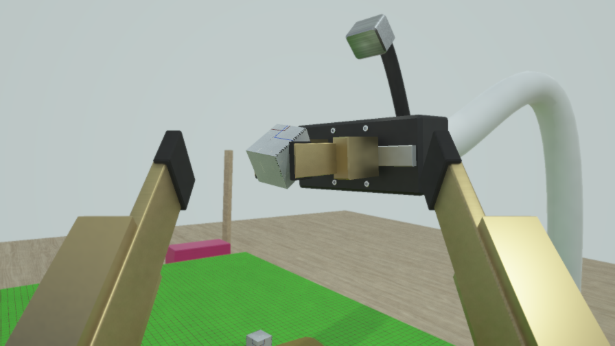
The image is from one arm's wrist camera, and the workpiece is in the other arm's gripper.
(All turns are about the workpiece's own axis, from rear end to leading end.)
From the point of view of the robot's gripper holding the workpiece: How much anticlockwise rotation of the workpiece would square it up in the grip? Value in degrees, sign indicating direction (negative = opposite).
-11
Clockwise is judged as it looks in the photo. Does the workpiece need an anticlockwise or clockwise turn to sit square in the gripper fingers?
Anticlockwise
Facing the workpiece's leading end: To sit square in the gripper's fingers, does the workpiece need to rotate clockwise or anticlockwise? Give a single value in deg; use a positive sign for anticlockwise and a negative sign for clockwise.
11
